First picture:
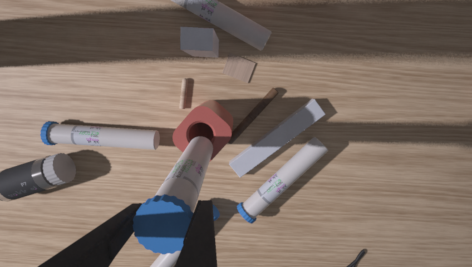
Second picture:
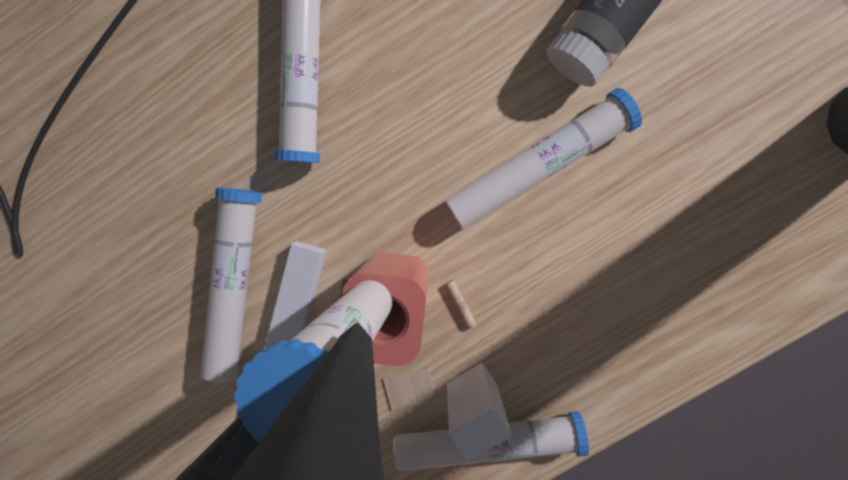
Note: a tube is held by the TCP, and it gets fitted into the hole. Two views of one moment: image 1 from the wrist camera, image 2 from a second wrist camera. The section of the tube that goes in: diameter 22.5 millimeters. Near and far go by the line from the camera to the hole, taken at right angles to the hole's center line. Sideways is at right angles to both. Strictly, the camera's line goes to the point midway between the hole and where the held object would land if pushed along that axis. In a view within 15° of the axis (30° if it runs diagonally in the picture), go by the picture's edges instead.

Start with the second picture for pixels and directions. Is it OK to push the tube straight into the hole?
Not yet. Tilt the tube's back end 2 deg right, pivoting on its tip. Move the tube 10.5 mm right and 5.8 mm away from the camera. Then guide it straight in.
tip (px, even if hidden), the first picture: [200, 148]
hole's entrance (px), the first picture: [200, 135]
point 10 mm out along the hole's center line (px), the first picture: [199, 137]
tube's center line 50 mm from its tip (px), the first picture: [191, 167]
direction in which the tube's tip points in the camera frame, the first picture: [0.01, -0.24, 0.97]
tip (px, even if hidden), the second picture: [370, 301]
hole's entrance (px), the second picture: [383, 320]
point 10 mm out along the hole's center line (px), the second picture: [381, 325]
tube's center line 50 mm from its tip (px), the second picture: [350, 325]
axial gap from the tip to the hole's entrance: 0.6 mm
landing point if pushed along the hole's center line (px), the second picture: [370, 301]
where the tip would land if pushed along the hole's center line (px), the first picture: [201, 147]
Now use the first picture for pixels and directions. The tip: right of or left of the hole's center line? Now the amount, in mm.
right, 6.3 mm
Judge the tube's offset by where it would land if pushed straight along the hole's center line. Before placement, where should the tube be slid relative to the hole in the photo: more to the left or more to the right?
It should be slid more to the left.
